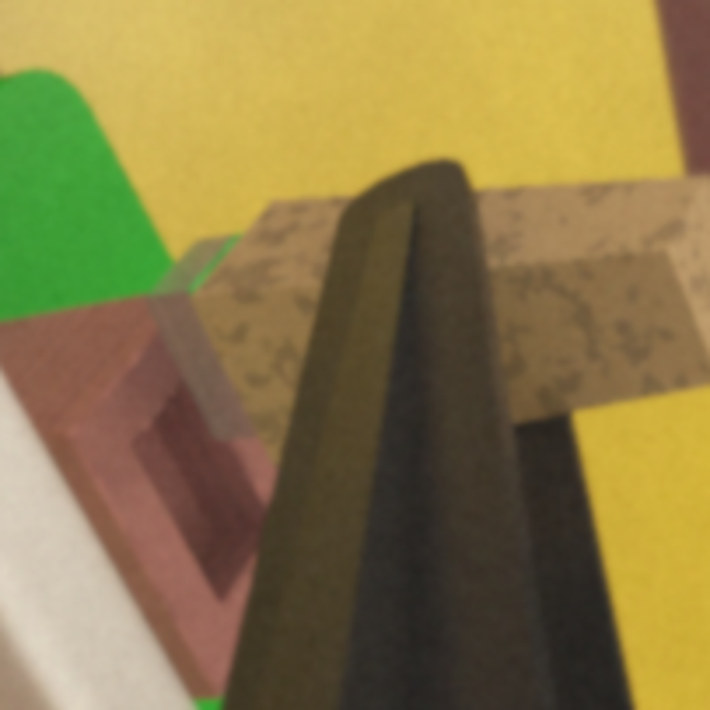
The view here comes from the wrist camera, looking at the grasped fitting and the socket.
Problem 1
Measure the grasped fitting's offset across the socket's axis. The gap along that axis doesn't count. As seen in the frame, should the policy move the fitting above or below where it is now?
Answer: Below
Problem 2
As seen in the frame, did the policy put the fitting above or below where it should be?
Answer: Above
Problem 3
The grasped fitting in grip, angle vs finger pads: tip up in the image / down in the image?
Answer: up
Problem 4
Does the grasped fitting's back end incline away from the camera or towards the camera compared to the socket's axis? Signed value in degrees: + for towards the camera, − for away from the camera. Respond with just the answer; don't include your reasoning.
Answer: -1
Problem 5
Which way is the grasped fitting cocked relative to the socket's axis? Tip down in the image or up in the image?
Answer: up
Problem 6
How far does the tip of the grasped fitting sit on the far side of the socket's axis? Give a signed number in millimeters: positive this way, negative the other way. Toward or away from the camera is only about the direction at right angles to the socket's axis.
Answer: -3
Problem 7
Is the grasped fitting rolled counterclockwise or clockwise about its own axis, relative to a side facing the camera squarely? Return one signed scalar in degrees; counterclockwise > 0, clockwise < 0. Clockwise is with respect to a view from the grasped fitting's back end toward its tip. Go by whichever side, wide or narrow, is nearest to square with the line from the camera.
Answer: +31
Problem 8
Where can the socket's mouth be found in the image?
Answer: (209, 486)
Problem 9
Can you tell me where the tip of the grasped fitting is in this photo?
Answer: (201, 340)
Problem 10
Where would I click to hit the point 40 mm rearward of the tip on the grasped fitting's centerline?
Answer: (626, 289)
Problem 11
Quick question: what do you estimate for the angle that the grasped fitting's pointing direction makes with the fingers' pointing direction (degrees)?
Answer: 65°
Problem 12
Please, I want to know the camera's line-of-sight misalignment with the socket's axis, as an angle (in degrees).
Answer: 51°
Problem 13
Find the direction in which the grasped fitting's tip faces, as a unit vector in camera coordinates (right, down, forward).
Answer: [-0.84, 0.16, 0.52]
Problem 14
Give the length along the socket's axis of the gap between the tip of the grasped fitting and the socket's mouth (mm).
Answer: 3 mm
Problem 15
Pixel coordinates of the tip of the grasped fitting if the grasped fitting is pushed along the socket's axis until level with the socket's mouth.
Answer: (170, 345)
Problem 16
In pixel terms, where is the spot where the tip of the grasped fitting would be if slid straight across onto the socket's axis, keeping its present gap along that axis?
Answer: (241, 482)
